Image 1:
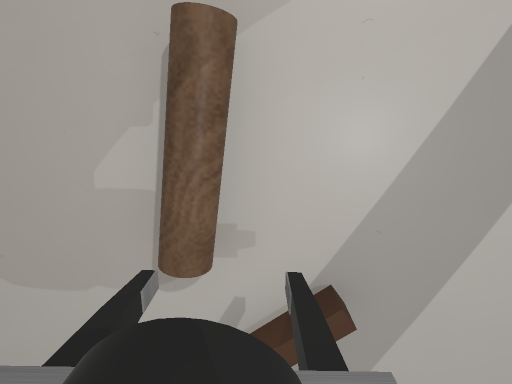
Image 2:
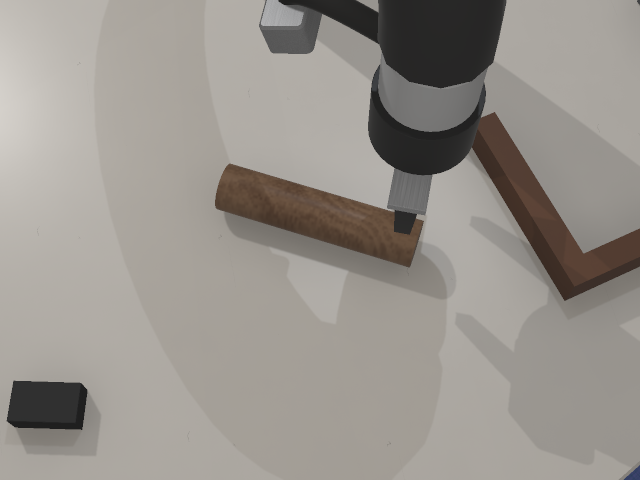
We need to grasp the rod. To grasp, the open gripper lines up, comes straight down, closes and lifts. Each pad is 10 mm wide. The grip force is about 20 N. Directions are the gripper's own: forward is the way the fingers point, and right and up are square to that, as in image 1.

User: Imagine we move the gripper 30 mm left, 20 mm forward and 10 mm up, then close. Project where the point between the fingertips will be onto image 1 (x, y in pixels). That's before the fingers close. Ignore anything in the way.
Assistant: (172, 243)

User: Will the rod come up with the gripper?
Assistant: No

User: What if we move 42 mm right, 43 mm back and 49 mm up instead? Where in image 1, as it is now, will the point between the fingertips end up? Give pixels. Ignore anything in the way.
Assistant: (339, 216)

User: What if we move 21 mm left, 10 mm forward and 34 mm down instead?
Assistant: (187, 323)

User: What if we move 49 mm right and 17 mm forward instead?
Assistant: (313, 263)
